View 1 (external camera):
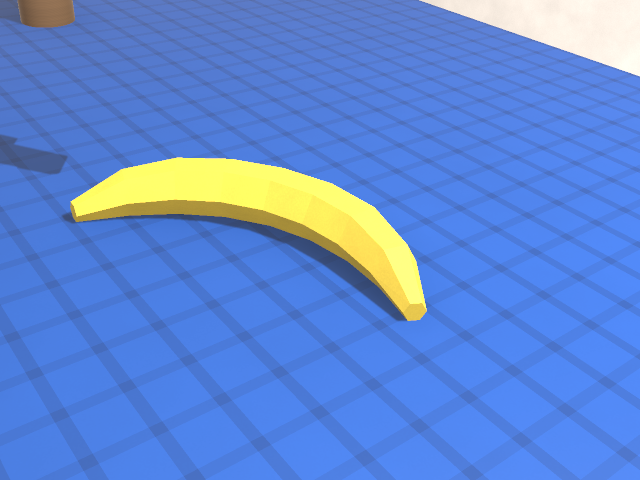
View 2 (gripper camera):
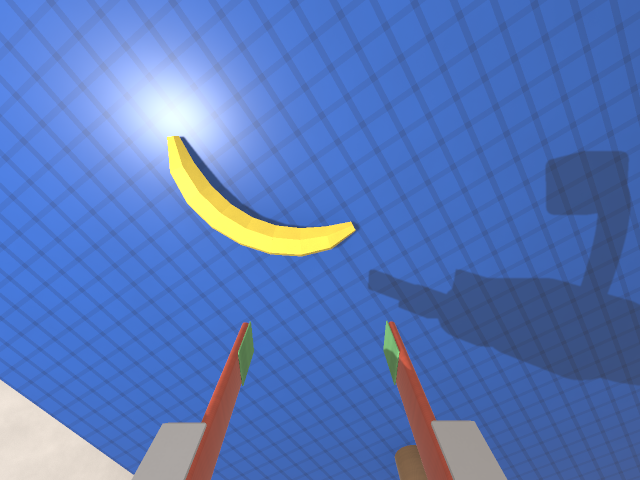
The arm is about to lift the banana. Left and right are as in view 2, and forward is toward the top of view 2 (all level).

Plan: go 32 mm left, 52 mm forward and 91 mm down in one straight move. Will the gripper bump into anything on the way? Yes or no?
No
